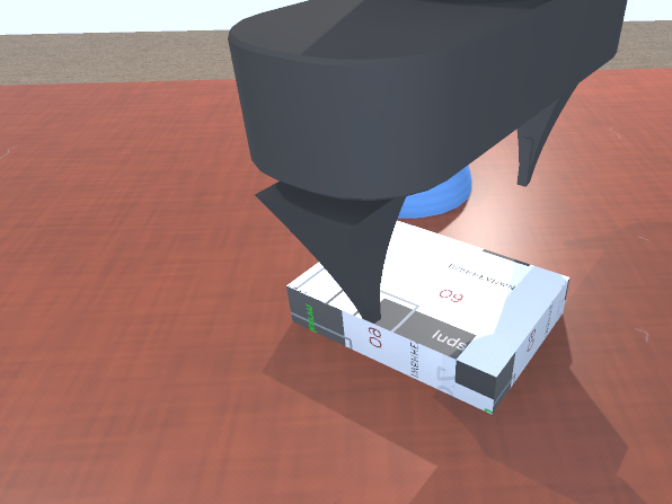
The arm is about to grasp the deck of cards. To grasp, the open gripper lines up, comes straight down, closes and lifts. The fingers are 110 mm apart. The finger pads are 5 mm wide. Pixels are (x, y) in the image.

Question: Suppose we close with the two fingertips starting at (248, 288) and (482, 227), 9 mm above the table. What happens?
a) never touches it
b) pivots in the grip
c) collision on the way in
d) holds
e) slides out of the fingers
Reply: e
